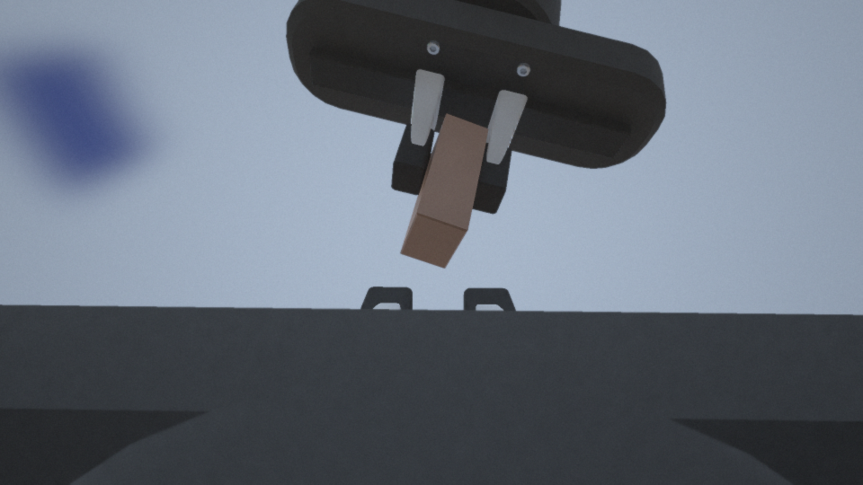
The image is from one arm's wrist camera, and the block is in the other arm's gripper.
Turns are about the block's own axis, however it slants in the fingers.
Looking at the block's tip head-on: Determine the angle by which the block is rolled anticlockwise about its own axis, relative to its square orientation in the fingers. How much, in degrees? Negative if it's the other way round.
-7
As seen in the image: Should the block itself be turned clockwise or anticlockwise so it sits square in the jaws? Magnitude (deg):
7° anticlockwise
